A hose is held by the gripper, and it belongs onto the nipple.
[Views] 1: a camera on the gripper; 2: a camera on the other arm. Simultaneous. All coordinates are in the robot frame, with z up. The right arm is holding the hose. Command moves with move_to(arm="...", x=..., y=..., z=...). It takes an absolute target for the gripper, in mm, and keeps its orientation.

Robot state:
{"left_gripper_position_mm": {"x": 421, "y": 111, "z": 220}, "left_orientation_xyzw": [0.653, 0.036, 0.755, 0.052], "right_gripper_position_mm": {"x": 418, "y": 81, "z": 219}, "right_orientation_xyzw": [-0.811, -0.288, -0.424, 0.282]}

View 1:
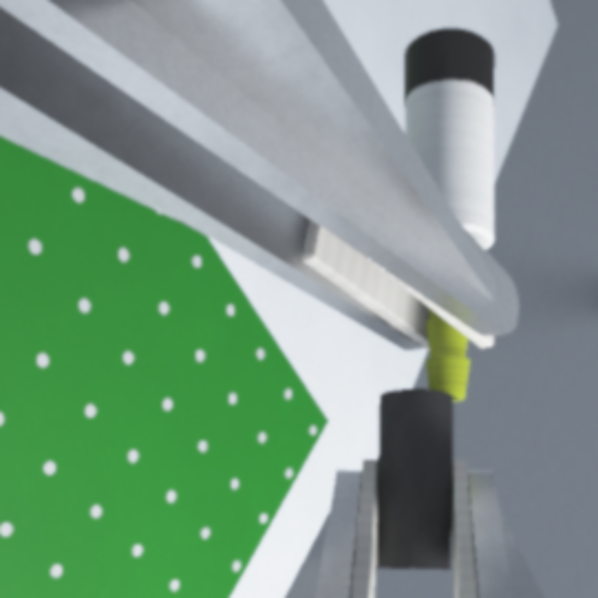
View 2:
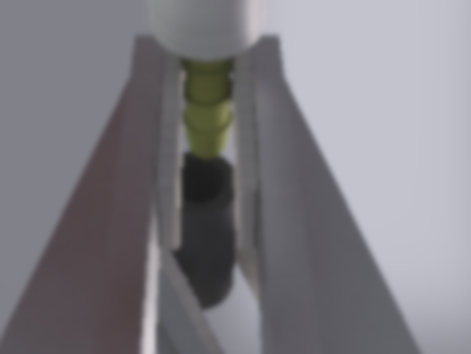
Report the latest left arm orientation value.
[0.653, 0.036, 0.755, 0.052]
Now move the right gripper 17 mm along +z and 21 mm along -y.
move_to(arm="right", x=418, y=60, z=236)
